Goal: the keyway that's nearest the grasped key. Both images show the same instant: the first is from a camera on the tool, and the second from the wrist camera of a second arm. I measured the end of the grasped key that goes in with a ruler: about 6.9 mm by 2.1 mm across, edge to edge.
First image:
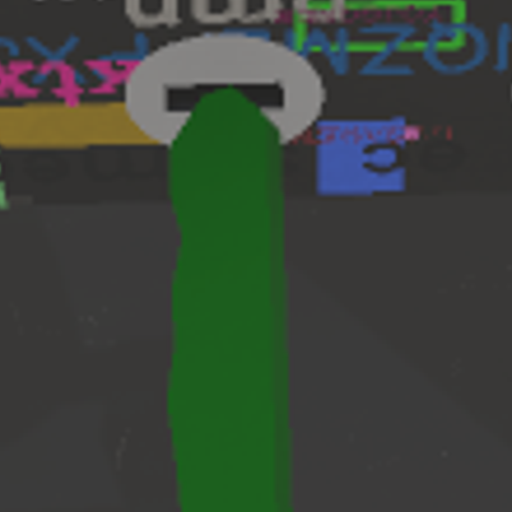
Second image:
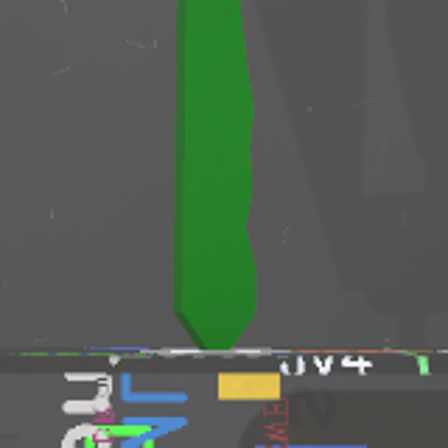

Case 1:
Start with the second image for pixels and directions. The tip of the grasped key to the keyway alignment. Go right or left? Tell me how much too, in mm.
0.1 mm right
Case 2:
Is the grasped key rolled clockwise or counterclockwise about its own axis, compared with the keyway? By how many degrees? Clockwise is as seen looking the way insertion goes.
25 degrees counterclockwise
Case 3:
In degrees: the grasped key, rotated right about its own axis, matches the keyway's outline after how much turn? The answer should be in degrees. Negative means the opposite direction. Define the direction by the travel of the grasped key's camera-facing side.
-25
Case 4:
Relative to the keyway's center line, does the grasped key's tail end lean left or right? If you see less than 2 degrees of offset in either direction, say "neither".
neither
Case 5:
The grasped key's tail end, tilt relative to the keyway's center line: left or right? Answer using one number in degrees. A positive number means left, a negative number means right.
0
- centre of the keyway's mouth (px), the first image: (223, 96)
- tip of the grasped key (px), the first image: (225, 99)
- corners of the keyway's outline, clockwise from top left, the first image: (163, 85), (282, 81), (283, 108), (166, 111)
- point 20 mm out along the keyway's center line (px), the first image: (225, 386)
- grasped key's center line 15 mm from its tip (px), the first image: (226, 310)
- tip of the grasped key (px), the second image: (214, 349)
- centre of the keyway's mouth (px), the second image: (215, 351)
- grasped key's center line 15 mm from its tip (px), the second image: (215, 169)
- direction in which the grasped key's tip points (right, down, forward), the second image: [0.00, 0.95, -0.31]
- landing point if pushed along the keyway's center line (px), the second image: (214, 351)
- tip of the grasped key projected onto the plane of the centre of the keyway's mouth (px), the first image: (225, 97)
